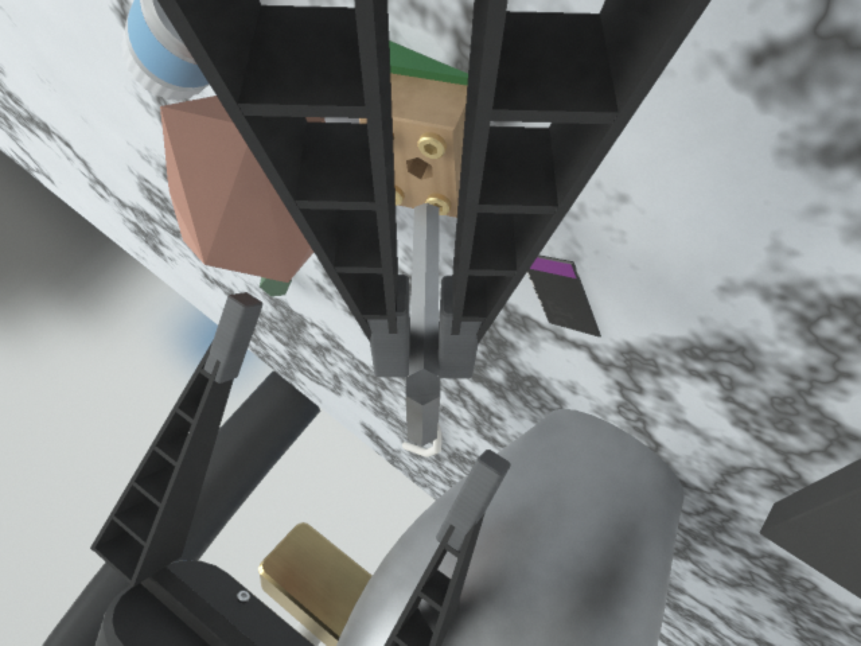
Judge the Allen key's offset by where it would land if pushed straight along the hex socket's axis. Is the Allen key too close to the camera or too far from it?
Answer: Too far

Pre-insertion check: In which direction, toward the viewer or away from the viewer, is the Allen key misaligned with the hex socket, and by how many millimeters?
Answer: Away from the viewer, 3.6 mm

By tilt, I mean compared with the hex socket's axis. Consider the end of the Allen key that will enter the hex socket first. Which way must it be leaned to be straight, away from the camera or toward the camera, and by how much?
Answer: Toward the camera, 6°

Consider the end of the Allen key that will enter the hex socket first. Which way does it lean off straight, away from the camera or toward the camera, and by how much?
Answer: Away from the camera, 6°

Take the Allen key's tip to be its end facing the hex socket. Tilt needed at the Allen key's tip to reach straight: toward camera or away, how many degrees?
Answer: Toward, 6°

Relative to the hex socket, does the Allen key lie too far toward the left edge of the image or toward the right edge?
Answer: It lies too far toward the right edge.

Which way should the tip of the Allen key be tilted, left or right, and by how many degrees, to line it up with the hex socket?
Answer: Right, 17 degrees
